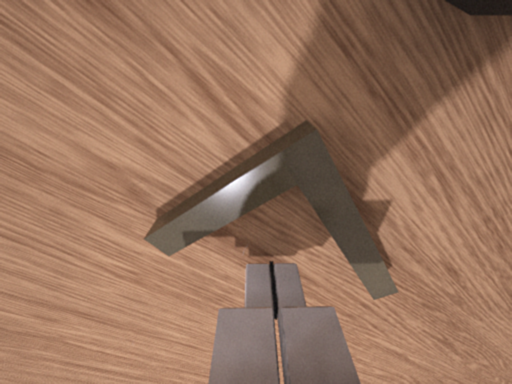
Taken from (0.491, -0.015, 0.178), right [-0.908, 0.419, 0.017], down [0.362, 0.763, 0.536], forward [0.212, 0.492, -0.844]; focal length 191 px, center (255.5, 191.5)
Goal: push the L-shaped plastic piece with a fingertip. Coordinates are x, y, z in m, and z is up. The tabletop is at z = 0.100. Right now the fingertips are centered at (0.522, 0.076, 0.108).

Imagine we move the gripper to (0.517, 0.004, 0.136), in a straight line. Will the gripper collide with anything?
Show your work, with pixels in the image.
Path of the gripper's tip: (270, 266) to (189, 197)
Height above the table: 0.008 m to 0.036 m
Nothing is in the way.
Answer: No

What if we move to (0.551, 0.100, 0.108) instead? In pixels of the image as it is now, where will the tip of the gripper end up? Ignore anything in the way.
(244, 299)
